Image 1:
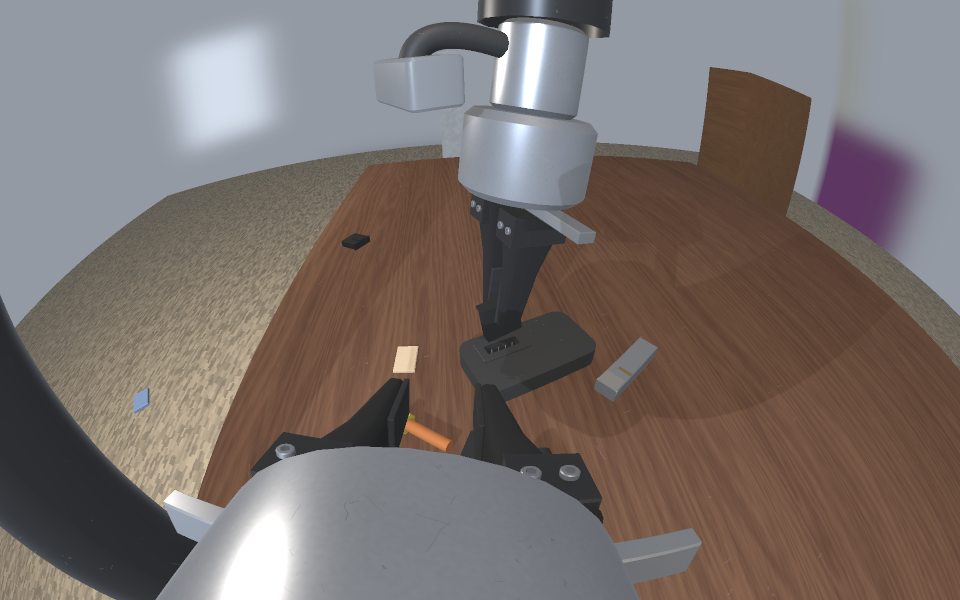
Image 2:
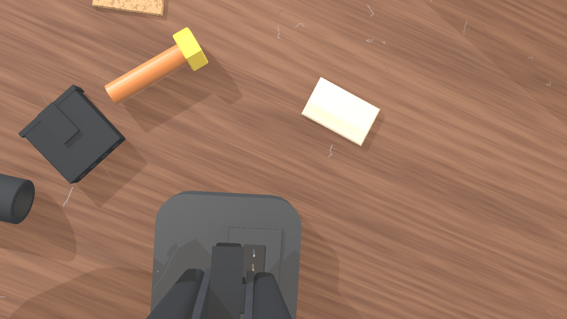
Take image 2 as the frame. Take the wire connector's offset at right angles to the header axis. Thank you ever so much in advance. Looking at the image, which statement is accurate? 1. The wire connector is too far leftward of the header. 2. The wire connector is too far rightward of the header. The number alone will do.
1
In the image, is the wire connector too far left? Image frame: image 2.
Yes
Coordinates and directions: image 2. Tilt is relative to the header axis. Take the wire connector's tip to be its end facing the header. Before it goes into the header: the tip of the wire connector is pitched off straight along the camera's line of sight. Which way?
Away from the lens
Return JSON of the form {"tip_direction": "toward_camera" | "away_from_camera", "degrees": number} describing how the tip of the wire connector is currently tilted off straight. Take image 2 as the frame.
{"tip_direction": "away_from_camera", "degrees": 8}
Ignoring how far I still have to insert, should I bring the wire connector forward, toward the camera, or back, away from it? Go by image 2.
I should bring it back.
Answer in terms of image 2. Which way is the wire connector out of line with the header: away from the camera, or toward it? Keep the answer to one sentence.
It is out of line toward the camera.
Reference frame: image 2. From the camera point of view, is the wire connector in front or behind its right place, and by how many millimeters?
In front, 5.1 mm
